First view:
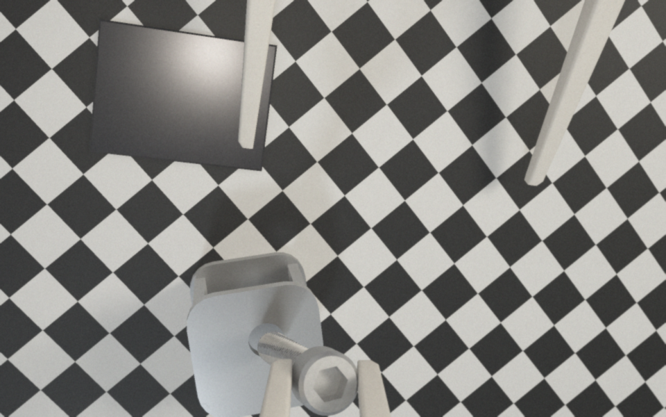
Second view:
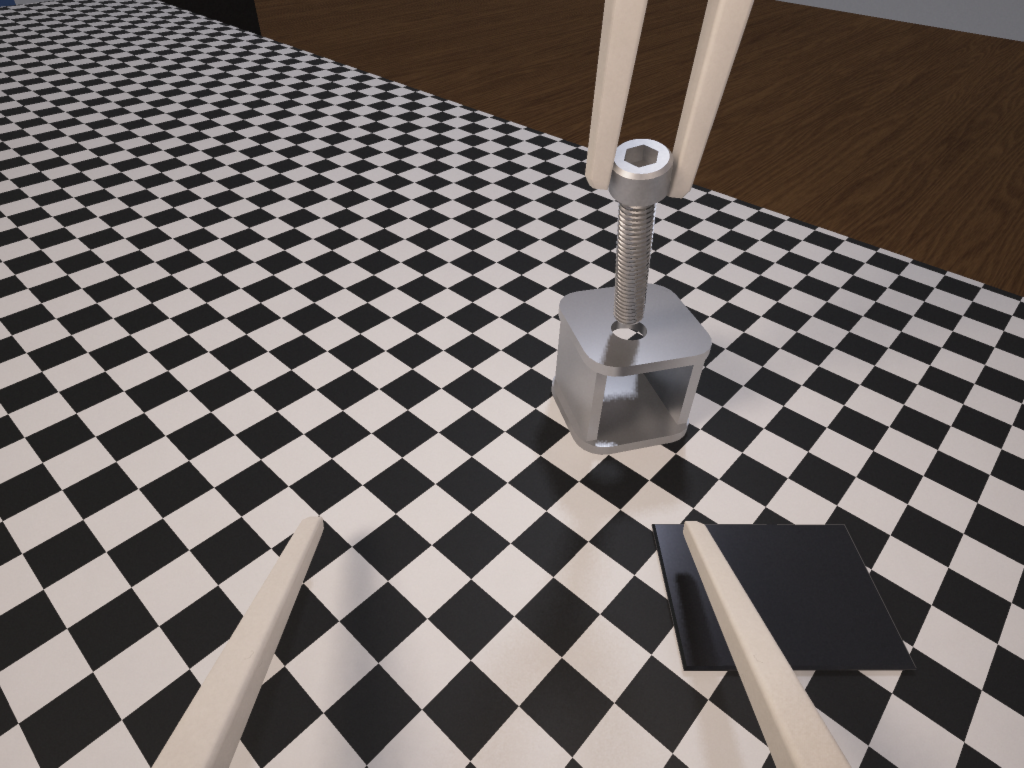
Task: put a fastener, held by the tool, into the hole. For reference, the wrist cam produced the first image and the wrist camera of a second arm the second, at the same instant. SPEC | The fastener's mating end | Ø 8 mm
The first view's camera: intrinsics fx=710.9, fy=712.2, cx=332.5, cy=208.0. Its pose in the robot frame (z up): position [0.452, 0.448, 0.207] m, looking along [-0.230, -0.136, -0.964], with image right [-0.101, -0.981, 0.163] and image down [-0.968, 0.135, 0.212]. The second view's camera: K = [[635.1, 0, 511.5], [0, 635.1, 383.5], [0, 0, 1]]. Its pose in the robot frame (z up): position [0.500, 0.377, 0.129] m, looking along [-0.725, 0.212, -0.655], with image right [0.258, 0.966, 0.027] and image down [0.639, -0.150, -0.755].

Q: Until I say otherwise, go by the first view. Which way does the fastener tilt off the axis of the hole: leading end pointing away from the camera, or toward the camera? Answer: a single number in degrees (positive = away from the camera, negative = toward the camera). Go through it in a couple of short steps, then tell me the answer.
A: Leading end at (271, 346)
30 mm back along its center line: (304, 367)
If it were straight, that would be at (282, 402)
The difference has a component of 26.2 px toward the camera
At about 4.25 px/mm, that's 26.2 / 4.25 = 6.2 mm
Its tail end leans asin(6.2 / 30) = 12° that way, so its leading end points away from the camera
Answer: 12
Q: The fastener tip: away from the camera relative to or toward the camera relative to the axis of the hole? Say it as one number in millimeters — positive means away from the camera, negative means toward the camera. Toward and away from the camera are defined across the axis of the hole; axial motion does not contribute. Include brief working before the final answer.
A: The first view: leading end at (271, 346), hole at (266, 340)
The second view: leading end at (628, 314), hole at (629, 329)
Let g be the gap along the axis, d the offset away from the first view's camera, and s the offset to the right in the first view
s ≈ 1.0 mm
In the first view it looks 1.8 mm out along the axis: 0.39 g + 0.92 d - 0.01 s = 1.8
In the second view it looks 3.8 mm out along the axis: 0.82 g + 0.49 d - 0.3 s = 3.8
Solving: g = 5.1 mm, d = -0.2 mm
Answer: -0.2
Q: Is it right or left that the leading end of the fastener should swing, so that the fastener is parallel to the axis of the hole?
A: Right
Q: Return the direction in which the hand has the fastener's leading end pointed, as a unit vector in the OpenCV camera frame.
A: [-0.32, 0.03, 0.95]
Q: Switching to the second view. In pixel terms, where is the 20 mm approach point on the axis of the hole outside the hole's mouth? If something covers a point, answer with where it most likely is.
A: (641, 262)
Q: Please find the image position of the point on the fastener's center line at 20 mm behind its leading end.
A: (633, 258)
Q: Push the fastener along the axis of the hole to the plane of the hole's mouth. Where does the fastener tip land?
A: (625, 330)
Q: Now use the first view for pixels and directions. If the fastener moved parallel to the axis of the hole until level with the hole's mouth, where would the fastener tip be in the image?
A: (270, 338)
